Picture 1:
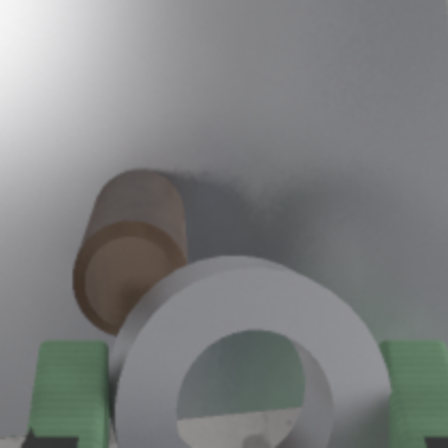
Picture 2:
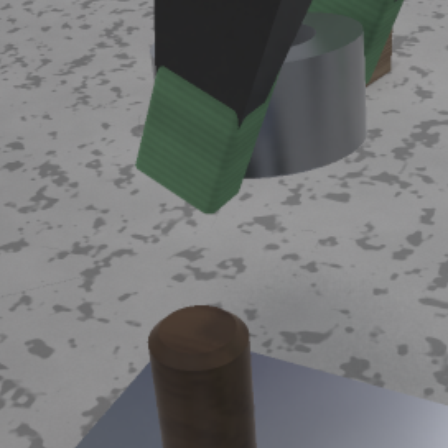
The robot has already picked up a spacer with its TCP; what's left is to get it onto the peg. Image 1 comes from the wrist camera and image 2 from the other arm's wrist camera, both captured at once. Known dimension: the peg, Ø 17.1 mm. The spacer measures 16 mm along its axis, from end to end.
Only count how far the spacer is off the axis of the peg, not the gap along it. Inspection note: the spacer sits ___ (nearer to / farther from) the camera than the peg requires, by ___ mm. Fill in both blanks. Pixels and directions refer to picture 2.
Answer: Farther from, 8 mm
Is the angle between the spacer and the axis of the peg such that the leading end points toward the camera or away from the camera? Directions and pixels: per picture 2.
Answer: Toward
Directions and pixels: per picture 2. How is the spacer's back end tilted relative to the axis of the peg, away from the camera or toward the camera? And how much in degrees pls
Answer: 8° away
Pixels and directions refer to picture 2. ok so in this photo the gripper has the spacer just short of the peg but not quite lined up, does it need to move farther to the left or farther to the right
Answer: farther to the left
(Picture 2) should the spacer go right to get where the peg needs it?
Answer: no
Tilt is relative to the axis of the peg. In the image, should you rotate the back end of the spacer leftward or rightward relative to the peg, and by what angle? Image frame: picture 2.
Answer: Rightward, 2°
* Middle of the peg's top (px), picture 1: (130, 282)
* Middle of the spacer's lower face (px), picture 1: (234, 385)
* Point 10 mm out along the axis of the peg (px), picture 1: (128, 298)
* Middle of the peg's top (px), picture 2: (197, 328)
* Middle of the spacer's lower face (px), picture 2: (264, 141)
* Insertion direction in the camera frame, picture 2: [0.08, 0.79, 0.61]
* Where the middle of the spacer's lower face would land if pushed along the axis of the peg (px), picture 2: (271, 296)
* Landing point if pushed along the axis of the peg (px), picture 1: (224, 325)
